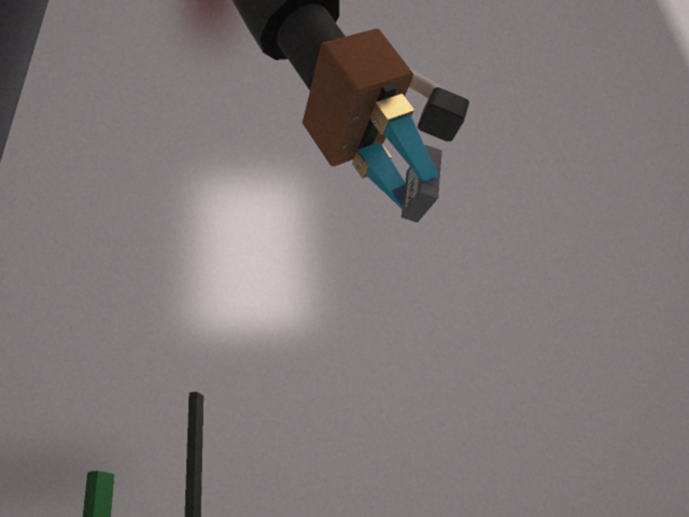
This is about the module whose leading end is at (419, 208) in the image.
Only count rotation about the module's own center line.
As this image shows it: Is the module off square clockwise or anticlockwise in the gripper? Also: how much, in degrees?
clockwise, 5°
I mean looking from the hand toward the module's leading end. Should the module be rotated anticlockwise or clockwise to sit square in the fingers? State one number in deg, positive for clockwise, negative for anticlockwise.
5
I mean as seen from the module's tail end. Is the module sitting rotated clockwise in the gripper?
no
